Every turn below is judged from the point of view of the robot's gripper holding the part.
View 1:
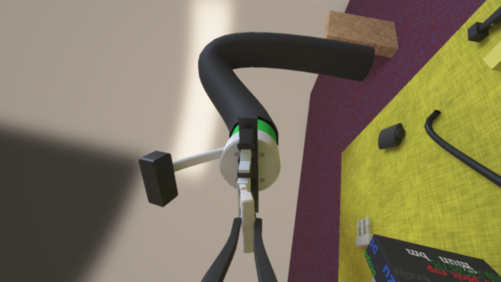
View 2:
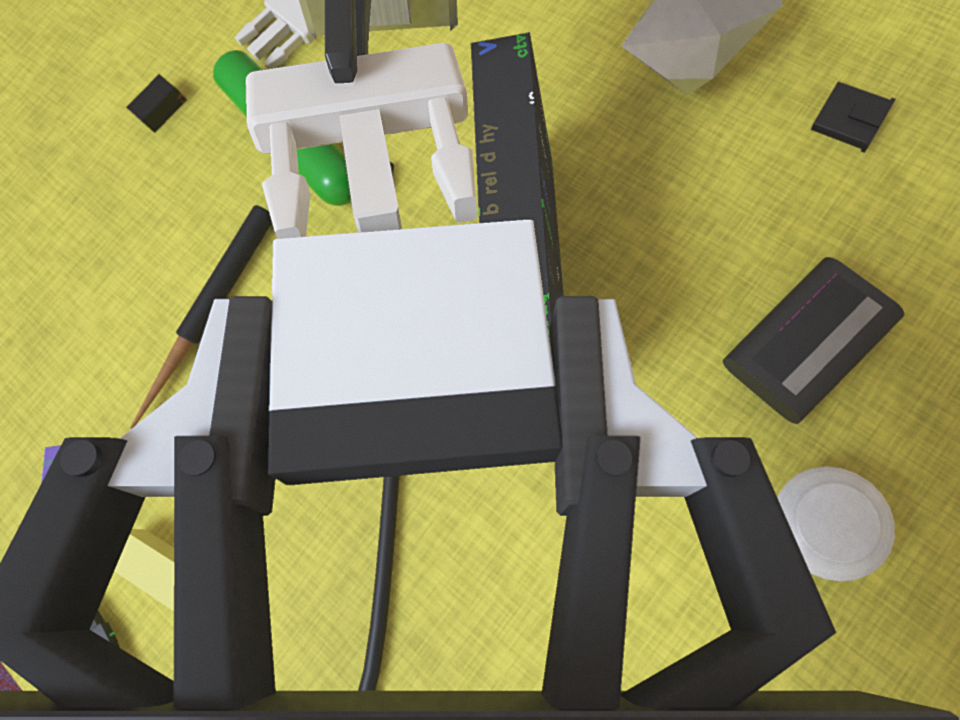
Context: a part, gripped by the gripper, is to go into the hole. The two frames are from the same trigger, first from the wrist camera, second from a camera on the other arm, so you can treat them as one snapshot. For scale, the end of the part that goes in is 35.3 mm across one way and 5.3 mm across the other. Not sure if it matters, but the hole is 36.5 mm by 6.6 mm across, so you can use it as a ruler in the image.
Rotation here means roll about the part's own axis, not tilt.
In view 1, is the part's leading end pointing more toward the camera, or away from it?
away
